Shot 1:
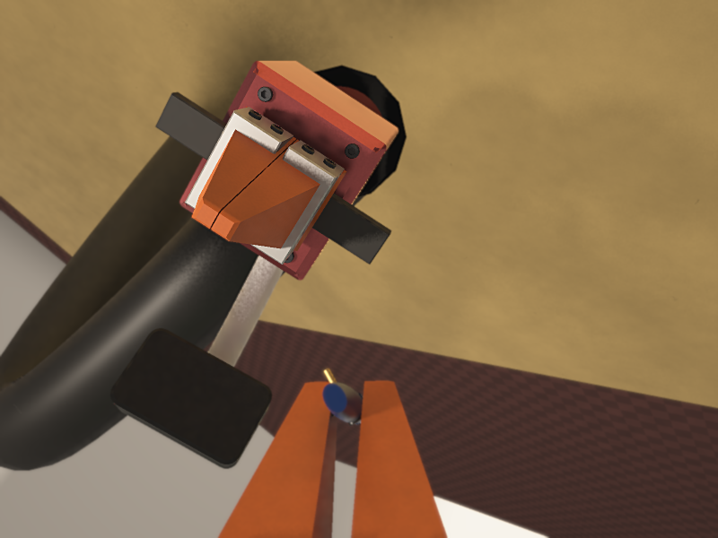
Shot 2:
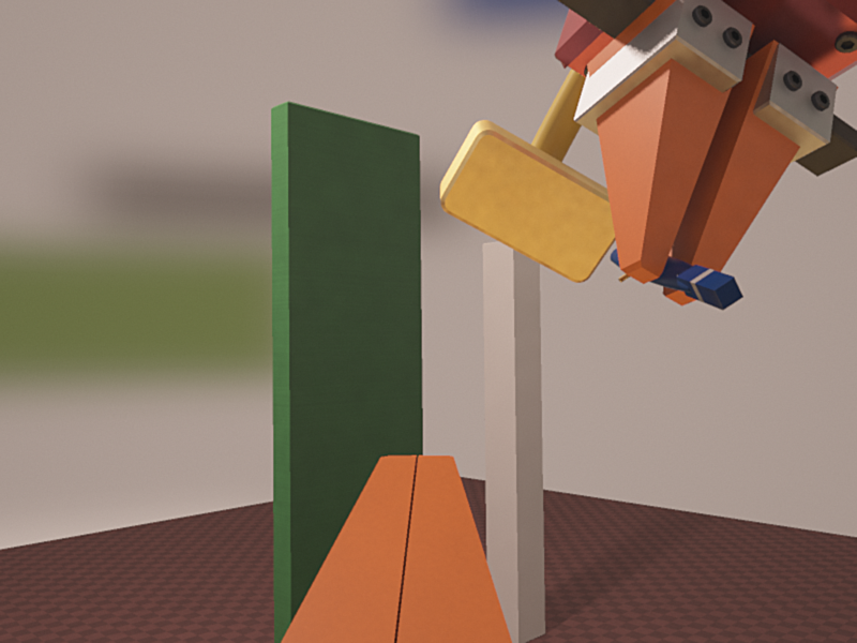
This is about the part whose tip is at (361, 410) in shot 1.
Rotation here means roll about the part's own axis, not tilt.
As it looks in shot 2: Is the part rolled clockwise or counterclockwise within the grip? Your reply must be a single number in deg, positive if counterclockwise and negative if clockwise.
-30
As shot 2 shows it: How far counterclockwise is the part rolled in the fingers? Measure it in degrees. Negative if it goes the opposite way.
-30
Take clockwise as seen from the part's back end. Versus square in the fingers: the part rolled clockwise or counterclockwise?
Counterclockwise
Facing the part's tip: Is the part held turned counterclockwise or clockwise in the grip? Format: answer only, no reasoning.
Clockwise
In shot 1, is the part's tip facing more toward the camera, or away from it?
Away
